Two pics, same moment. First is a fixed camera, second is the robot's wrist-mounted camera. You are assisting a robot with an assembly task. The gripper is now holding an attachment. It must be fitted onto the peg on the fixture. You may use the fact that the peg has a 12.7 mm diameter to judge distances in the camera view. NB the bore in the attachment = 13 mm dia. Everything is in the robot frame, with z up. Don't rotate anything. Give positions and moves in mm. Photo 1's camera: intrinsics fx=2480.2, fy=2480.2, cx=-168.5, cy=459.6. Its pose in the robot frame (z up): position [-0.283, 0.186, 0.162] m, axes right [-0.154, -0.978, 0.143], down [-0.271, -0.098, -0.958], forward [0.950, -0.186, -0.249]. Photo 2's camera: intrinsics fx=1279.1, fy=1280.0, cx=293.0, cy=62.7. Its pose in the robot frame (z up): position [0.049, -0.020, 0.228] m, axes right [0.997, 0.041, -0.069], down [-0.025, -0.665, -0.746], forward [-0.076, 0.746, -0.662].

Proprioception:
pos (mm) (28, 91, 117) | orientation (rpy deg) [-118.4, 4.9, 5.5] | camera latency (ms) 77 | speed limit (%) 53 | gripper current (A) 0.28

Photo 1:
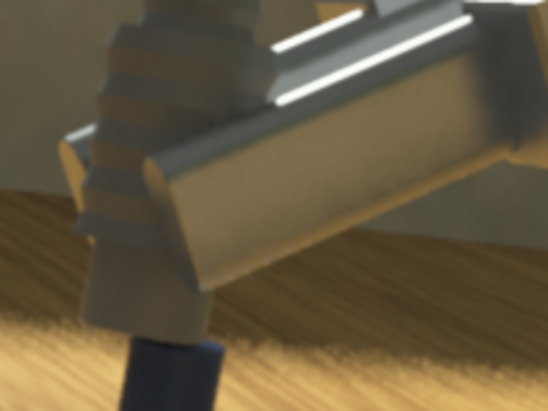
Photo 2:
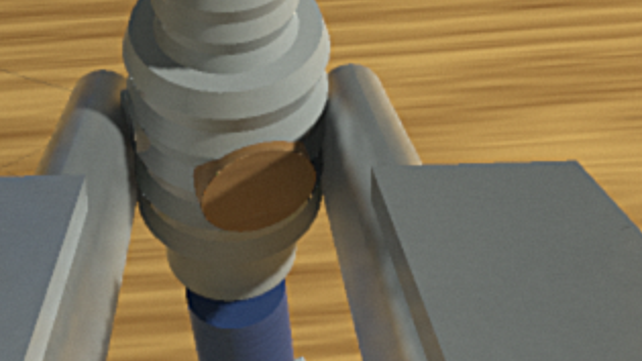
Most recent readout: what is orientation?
[-118.4, 4.9, 5.5]

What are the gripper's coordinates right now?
(28, 91, 117)

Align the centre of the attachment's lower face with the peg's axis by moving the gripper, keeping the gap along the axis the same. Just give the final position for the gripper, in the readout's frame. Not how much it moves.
(29, 85, 117)
